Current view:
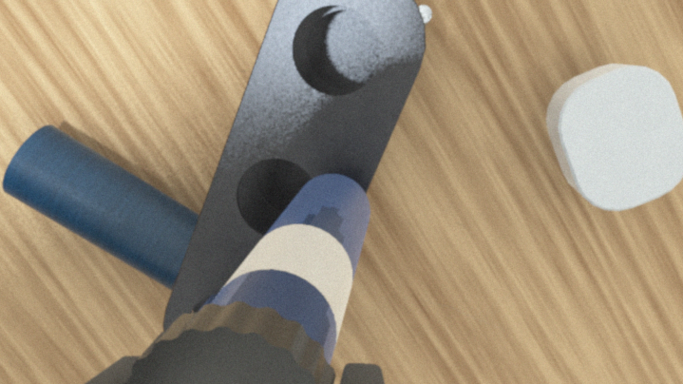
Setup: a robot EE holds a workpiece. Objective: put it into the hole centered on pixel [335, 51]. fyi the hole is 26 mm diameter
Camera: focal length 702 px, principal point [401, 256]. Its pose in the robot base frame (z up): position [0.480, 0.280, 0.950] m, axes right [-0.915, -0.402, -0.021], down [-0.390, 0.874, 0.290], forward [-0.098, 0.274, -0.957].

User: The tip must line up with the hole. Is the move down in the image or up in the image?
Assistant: up
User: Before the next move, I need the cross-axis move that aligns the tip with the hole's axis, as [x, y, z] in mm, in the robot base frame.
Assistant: [17.8, -41.0, 0.0]
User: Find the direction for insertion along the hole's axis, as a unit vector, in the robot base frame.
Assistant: [0.00, 0.00, -1.00]
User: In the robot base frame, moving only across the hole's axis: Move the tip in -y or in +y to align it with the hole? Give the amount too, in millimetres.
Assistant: 41.0 mm -y
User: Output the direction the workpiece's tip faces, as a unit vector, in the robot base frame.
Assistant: [0.00, 0.00, -1.00]
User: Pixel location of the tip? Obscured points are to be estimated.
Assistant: [333, 210]
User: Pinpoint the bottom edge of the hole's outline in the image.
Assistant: [336, 95]
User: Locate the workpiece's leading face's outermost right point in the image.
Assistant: [366, 210]
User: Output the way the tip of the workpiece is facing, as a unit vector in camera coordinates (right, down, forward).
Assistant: [0.02, -0.29, 0.96]
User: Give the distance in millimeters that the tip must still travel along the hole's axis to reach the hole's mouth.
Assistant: Hard to tell when looking along the axis: about 0 to 22 mm. A look from the side would settle it.
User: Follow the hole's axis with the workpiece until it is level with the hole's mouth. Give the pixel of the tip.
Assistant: [338, 198]
